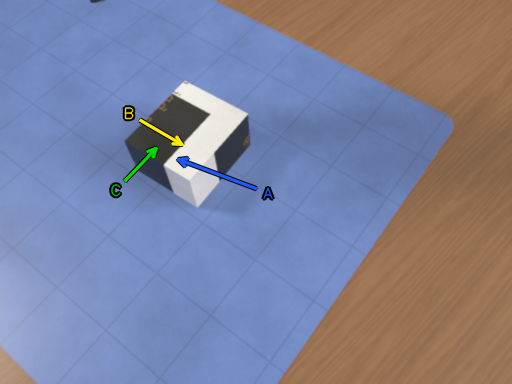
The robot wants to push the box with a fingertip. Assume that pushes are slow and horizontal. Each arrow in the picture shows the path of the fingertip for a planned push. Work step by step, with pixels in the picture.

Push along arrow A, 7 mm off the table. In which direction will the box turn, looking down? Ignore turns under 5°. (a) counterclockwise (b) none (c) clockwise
Center of mass: (190, 143)
Path: (255, 188) to (178, 159)
Looking along the push, its line passes 10 mm left of the center of mass.
Pushing on the left turns it clockwise.
Answer: c
